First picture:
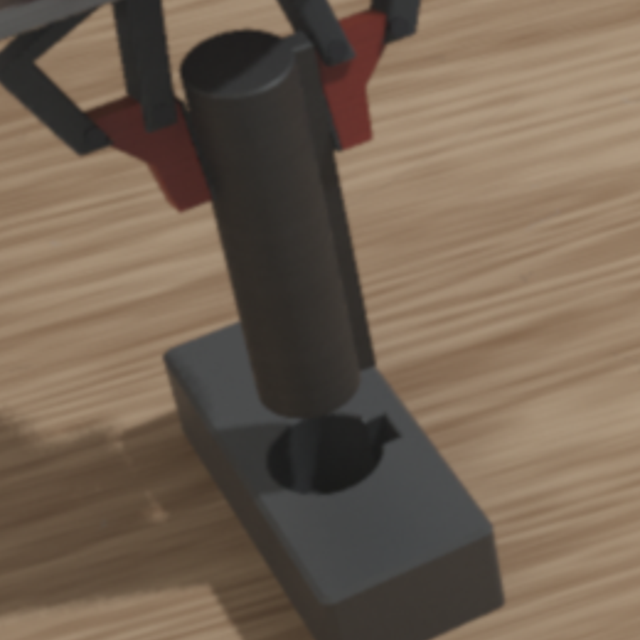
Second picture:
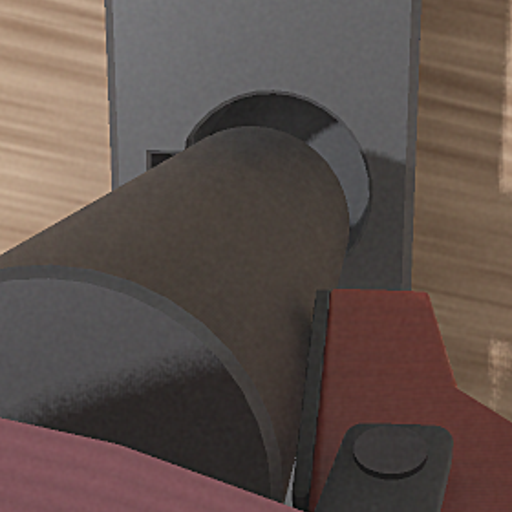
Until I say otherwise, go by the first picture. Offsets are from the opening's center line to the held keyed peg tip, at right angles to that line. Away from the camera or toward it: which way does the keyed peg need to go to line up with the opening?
toward
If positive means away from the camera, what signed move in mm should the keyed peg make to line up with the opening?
-1.1 mm
